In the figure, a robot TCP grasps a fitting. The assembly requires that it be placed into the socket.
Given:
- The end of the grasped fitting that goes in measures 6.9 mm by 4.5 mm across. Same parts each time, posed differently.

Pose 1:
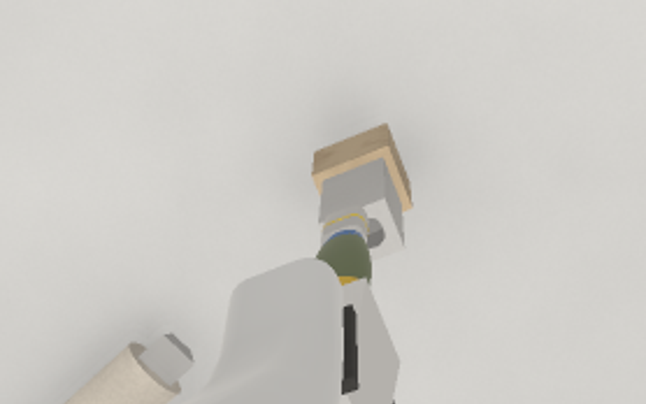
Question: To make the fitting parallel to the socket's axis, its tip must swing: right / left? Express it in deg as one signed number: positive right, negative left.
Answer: -2
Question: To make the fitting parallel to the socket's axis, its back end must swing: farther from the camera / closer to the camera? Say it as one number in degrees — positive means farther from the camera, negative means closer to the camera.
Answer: 2
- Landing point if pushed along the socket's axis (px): [347, 198]
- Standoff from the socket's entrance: 11.6 mm

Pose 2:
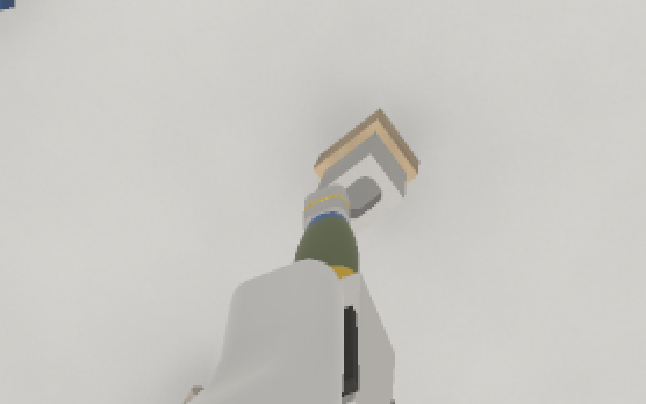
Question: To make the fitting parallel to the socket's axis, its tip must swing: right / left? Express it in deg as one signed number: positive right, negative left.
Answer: 4
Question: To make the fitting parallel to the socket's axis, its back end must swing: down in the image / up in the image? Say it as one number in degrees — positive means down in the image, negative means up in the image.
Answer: -8
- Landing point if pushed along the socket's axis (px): [333, 181]
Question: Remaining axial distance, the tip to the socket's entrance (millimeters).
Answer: Unclear when looking along the axis: roughly 0 to 19 mm. A side view would settle it.
